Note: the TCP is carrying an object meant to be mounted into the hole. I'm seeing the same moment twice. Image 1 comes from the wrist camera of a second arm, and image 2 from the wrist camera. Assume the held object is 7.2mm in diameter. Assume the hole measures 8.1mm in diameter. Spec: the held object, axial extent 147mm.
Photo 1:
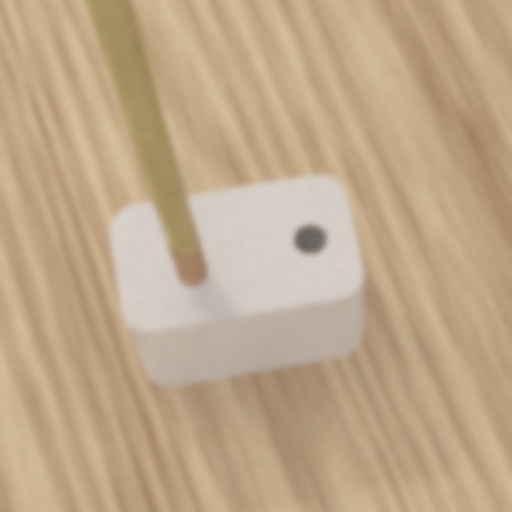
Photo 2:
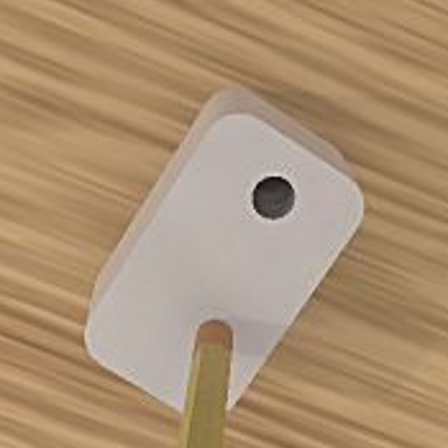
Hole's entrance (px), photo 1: (310,239)
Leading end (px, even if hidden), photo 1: (193,275)
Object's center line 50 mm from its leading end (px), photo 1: (150,137)
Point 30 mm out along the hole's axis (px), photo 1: (305,165)
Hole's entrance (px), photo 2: (273,198)
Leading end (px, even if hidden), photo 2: (215,335)
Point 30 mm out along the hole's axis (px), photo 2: (283,238)
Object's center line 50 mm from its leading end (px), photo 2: (201,431)
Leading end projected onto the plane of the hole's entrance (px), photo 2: (215,332)
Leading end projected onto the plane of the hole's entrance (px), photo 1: (194,278)
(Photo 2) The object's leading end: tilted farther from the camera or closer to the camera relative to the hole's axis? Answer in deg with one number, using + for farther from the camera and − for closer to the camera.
0.5
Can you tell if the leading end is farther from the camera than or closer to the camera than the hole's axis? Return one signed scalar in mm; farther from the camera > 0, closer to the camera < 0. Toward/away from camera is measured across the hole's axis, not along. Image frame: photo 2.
24
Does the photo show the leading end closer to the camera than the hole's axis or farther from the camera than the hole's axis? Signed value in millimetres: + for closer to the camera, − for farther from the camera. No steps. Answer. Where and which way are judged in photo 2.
-24
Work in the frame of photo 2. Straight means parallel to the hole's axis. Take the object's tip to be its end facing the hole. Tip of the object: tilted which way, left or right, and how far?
3.4° to the right
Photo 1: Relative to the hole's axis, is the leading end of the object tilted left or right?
Right
